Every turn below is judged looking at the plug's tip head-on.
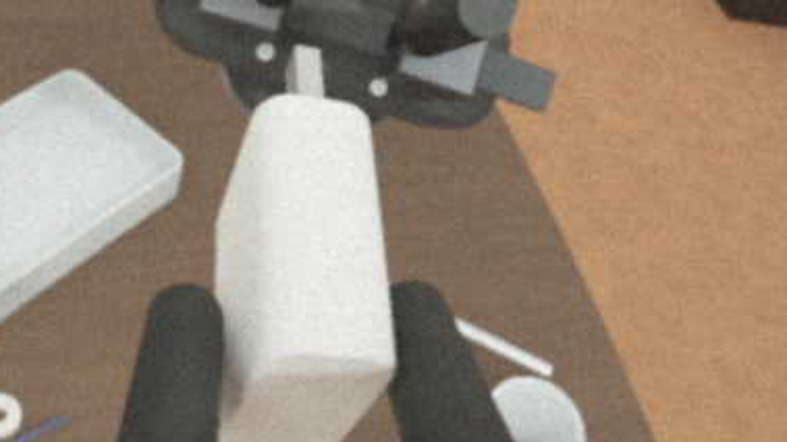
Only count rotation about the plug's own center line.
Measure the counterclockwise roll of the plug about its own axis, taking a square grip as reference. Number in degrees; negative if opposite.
13.8
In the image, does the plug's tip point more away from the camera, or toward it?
away
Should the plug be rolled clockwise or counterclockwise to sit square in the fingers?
clockwise
